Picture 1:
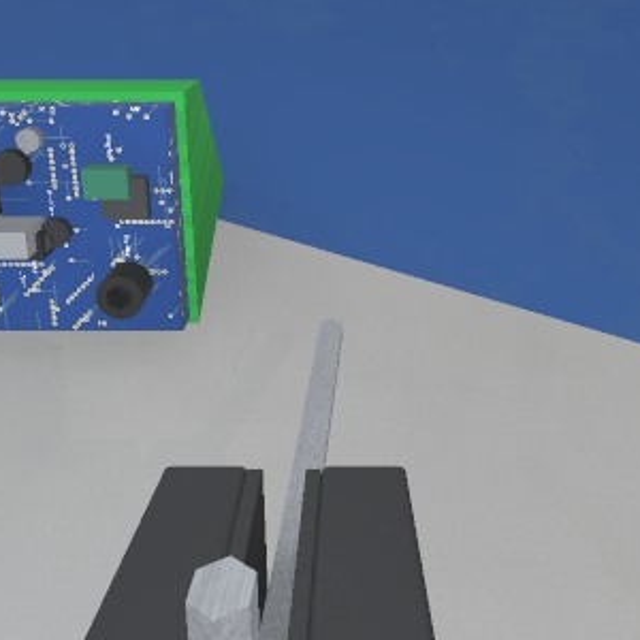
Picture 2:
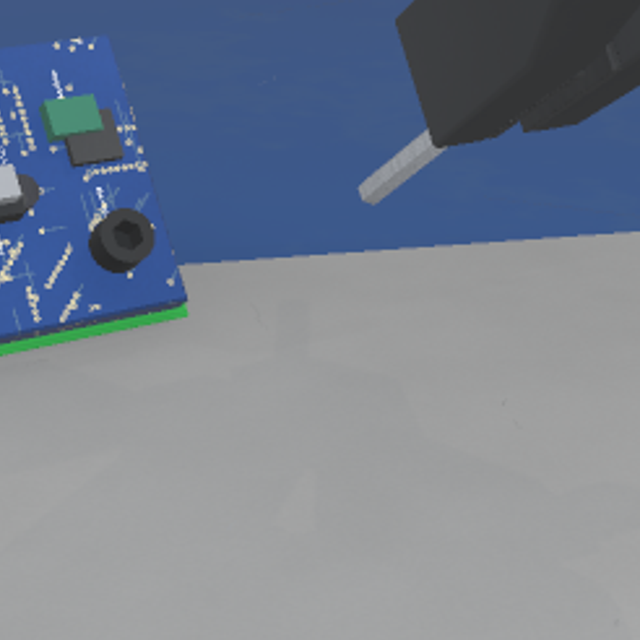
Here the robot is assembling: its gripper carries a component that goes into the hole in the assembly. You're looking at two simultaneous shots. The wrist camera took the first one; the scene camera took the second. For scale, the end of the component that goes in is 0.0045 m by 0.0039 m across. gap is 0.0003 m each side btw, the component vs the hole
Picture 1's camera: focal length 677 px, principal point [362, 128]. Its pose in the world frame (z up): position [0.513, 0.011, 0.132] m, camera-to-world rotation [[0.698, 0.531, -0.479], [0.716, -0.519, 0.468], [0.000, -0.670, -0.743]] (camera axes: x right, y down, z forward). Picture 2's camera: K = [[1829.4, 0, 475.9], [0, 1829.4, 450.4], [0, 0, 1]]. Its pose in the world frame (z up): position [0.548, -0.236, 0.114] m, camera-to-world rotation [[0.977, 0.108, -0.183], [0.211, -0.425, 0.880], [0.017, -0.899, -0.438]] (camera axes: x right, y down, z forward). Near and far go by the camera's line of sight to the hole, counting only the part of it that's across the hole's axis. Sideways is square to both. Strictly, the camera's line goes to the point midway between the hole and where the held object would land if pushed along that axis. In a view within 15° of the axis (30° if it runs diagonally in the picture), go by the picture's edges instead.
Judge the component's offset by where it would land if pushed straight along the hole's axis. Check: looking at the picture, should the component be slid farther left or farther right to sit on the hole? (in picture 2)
Farther left

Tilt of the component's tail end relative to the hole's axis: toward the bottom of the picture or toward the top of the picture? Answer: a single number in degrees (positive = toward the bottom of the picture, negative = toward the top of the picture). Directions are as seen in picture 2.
1

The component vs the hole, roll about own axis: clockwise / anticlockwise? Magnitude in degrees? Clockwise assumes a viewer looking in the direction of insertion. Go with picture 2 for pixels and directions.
0 degrees

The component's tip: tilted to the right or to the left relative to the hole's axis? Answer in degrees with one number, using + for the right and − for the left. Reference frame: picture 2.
2

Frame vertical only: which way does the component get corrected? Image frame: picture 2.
Toward the bottom

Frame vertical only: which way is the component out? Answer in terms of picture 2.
Toward the top
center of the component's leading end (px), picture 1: [331, 328]
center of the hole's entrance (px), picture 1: [119, 298]
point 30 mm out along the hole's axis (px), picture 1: [46, 400]
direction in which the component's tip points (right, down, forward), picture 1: [0.04, -0.24, 0.97]
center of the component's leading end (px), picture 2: [369, 192]
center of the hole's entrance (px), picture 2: [127, 235]
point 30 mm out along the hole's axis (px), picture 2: [191, 174]
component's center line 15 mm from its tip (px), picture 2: [406, 163]
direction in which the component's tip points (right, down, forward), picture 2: [-0.43, 0.18, 0.88]
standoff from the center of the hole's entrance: 7 mm
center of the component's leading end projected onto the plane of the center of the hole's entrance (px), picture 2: [351, 206]
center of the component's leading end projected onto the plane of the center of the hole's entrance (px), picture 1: [333, 307]

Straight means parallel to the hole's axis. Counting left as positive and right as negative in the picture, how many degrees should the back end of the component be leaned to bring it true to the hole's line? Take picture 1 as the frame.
-2°
